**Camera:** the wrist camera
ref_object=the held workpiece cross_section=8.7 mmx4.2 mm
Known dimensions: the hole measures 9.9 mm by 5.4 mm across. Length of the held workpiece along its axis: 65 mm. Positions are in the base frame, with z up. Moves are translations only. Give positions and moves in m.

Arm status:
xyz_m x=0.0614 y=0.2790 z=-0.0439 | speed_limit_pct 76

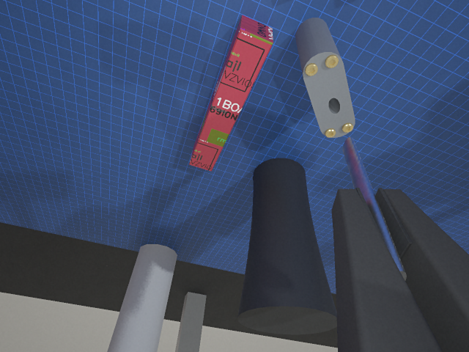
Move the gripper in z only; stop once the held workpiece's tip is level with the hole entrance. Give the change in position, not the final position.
x=0.0000 y=0.0000 z=-0.0305
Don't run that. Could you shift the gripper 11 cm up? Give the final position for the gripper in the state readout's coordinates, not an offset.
x=0.0614 y=0.2790 z=0.0661
